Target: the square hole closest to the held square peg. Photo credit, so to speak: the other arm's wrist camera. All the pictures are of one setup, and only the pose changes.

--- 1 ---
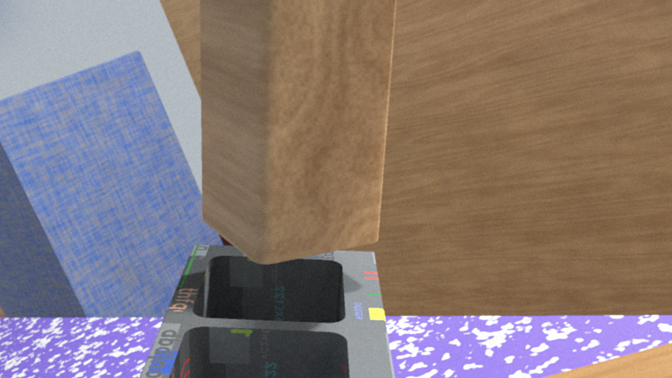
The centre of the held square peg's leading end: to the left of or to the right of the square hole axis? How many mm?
2.6 mm right
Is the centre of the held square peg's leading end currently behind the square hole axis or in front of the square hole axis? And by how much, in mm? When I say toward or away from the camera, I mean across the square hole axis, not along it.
4.5 mm behind
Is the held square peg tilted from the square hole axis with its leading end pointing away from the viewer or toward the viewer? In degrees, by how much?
0°

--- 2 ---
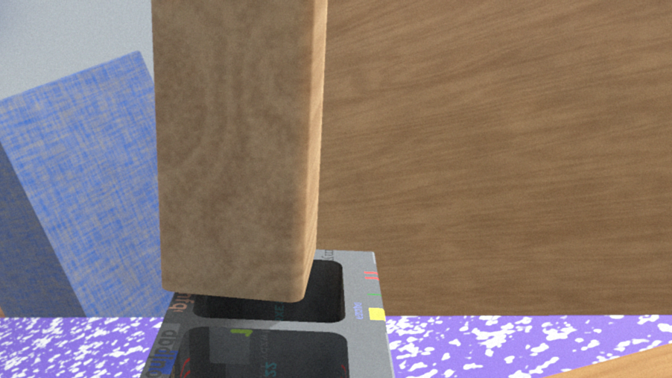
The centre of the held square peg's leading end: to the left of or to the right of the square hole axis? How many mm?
5.4 mm left
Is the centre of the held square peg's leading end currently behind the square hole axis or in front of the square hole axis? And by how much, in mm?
4.2 mm behind
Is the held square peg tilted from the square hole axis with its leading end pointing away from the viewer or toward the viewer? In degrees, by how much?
2° away

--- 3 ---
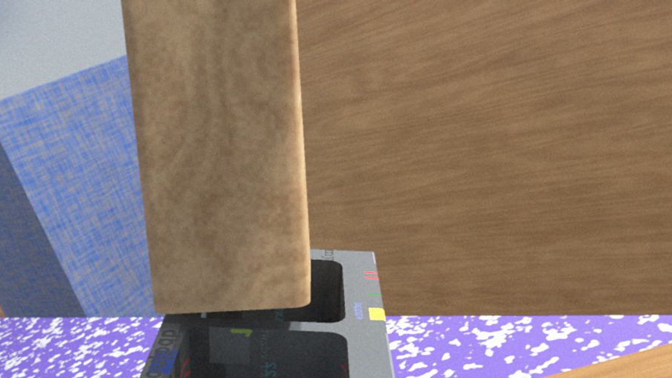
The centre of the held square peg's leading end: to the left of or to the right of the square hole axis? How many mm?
6.1 mm left
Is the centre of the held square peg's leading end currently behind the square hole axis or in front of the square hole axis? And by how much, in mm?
5.8 mm in front
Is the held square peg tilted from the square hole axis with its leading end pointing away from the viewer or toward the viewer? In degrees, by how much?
7° toward

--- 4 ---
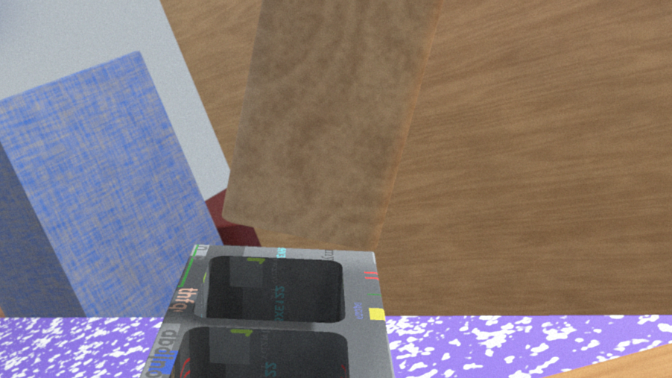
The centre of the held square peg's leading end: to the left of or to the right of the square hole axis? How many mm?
4.6 mm right
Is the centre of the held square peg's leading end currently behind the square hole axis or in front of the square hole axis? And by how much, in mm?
3.9 mm in front
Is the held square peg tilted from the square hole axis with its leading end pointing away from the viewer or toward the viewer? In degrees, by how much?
1° away

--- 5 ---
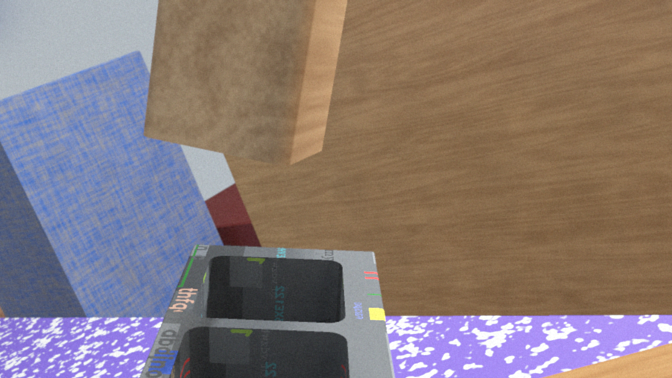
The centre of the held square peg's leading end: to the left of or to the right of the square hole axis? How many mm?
6.5 mm left
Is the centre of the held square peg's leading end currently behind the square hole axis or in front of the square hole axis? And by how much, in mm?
1.4 mm behind
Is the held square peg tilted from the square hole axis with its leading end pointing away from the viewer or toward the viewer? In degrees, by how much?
6° toward
